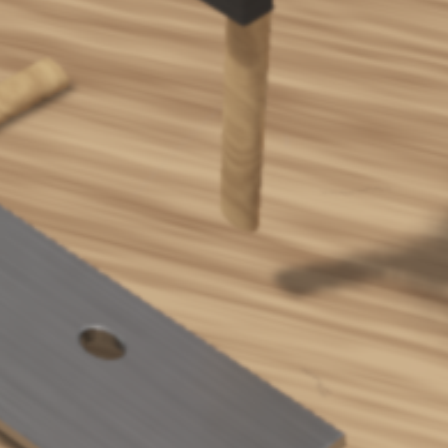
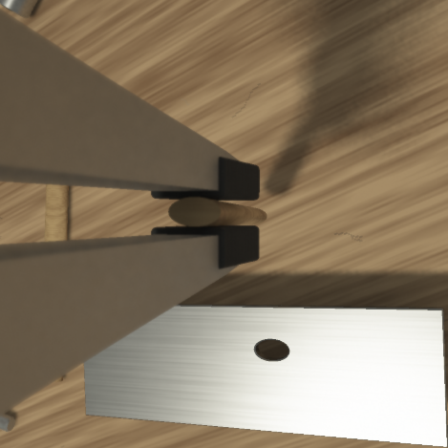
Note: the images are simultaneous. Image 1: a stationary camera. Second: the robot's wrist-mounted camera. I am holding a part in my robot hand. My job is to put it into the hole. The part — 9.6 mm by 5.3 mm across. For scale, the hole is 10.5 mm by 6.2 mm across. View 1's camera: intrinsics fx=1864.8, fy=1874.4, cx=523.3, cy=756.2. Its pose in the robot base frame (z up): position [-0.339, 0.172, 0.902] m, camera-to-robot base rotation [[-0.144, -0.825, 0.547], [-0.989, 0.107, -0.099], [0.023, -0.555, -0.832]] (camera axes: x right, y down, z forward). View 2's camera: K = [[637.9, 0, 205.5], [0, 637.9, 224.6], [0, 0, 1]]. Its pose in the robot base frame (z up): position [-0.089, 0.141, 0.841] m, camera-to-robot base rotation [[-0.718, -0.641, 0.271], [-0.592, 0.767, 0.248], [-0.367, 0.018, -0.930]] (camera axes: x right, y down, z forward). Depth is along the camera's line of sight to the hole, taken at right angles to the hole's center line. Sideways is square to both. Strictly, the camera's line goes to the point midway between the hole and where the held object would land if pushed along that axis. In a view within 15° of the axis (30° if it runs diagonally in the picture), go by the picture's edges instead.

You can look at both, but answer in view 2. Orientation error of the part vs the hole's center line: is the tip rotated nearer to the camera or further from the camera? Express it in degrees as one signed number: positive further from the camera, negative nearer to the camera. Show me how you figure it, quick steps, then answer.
If it were straight, the part would be seen about 17° from end-on
It's seen about 7° from end-on
Its rear end leans 17 - 7 = 10° nearer to the camera, so its tip points further from the camera
Final answer: 10
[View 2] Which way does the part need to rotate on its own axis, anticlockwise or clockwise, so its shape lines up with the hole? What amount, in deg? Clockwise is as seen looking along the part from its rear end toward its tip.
2° anticlockwise
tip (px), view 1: (239, 215)
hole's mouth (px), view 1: (101, 342)
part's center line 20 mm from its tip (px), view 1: (242, 139)
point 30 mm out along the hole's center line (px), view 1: (72, 213)
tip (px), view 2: (251, 216)
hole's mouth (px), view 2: (271, 350)
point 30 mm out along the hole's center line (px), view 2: (240, 373)
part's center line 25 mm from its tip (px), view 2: (239, 215)
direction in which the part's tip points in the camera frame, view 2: [0.19, 0.00, 0.98]
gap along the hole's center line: 1.0 mm
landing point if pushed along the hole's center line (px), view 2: (252, 216)
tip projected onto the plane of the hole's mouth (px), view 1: (240, 220)
